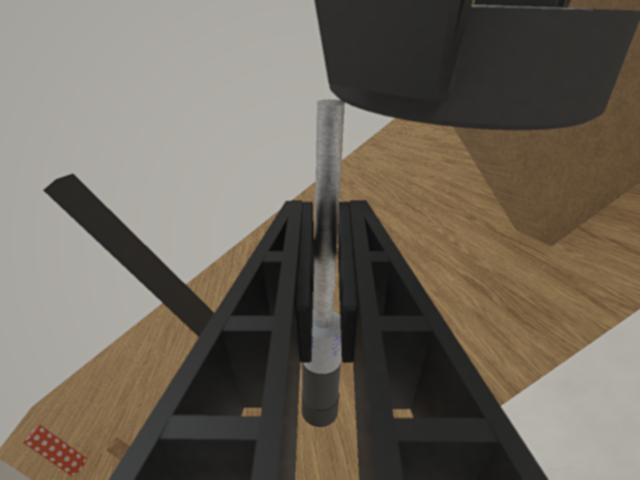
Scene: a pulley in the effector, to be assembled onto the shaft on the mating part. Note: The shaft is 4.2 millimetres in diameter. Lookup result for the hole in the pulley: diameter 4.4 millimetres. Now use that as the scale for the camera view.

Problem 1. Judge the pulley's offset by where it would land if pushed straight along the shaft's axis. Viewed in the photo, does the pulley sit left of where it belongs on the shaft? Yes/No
No
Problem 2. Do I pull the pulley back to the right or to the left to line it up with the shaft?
left
